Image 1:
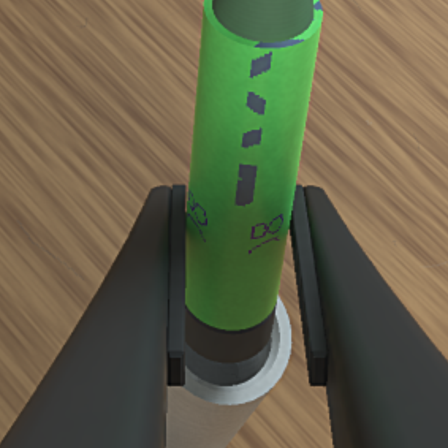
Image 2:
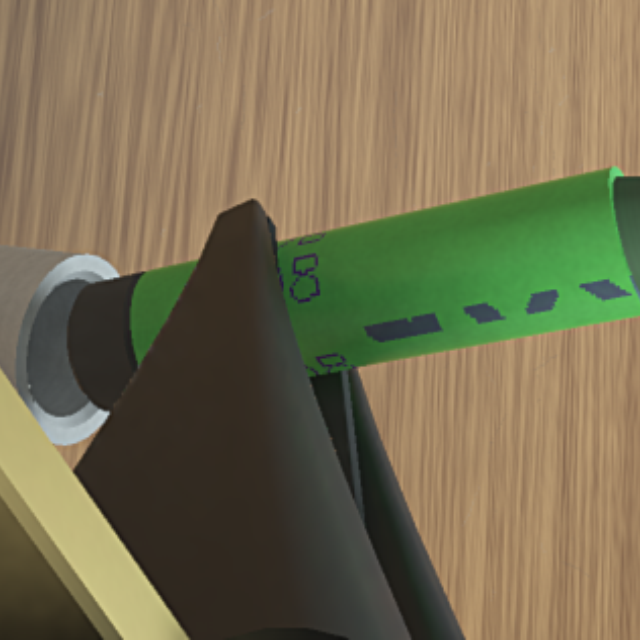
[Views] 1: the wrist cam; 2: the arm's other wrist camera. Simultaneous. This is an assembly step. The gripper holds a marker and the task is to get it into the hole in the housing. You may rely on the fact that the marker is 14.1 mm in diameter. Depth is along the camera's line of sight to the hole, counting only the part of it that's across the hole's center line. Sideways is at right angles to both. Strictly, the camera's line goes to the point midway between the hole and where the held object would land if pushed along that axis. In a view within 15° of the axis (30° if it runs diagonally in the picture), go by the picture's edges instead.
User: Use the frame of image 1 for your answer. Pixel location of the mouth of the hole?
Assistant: [224, 331]

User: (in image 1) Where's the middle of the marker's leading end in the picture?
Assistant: [224, 323]

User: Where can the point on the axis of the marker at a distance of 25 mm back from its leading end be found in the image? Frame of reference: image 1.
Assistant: [238, 212]

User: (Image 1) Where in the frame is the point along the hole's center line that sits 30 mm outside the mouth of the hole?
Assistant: [269, 254]

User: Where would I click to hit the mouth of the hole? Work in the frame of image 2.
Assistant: [77, 348]

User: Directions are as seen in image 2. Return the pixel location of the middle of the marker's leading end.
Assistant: [96, 347]

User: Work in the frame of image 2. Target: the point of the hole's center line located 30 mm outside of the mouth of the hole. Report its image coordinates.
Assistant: [302, 384]

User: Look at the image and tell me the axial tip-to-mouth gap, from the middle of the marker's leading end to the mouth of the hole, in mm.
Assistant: 3.0

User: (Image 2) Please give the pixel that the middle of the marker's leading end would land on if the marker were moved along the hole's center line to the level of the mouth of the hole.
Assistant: [75, 344]

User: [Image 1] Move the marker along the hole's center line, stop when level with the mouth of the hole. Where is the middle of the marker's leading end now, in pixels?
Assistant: [220, 330]

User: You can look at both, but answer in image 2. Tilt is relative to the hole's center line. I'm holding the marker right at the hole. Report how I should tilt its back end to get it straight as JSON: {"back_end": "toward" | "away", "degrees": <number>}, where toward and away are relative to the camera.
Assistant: {"back_end": "toward", "degrees": 5}

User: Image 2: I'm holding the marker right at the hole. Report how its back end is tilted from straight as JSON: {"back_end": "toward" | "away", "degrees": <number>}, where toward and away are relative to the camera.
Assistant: {"back_end": "away", "degrees": 5}

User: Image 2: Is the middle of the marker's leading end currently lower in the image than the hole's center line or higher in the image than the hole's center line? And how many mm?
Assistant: 0.4 mm higher

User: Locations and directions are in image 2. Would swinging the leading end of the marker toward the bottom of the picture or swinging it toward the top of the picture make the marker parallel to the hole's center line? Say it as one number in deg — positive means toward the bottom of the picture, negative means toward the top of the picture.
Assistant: -16

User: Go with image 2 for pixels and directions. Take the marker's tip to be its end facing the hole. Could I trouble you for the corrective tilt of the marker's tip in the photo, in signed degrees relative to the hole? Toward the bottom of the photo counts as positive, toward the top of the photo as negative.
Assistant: -16°
